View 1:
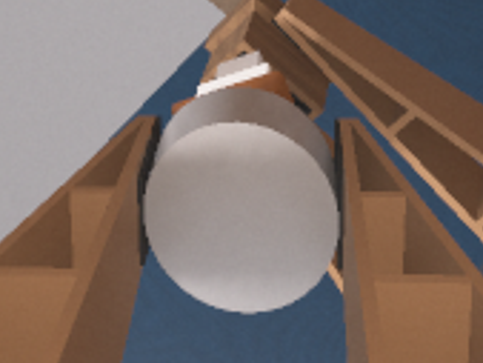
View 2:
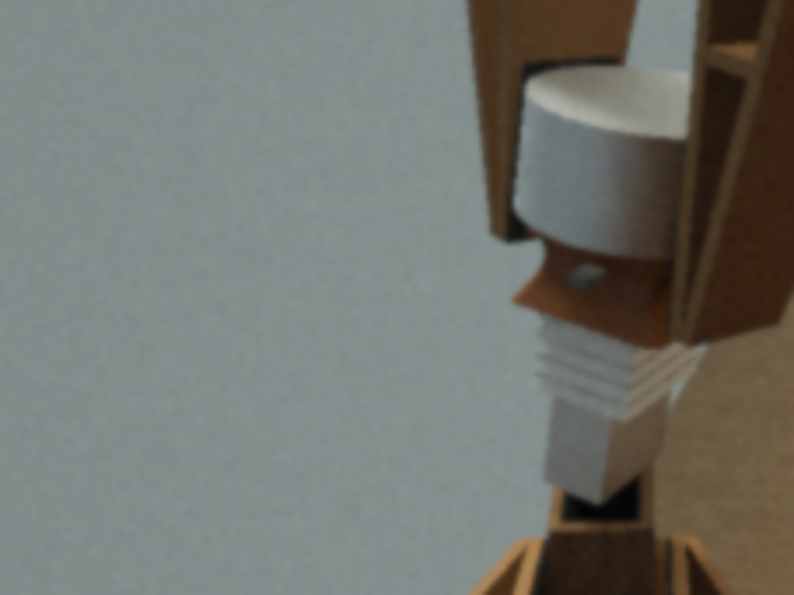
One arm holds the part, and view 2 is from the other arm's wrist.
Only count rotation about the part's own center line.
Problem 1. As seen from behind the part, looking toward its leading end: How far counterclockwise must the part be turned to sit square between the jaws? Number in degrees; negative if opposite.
-20
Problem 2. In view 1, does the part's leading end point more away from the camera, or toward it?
Away
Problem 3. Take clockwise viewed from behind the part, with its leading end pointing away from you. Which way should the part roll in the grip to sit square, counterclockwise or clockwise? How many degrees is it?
20° clockwise
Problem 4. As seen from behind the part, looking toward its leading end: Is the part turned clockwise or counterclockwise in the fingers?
Counterclockwise
